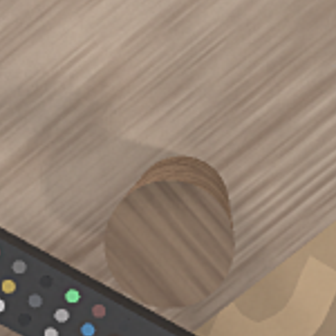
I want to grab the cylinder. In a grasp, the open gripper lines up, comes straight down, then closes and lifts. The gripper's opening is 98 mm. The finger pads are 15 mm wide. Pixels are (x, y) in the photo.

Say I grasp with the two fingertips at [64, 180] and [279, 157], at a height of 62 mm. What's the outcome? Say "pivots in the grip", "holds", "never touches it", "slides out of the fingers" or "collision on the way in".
slides out of the fingers
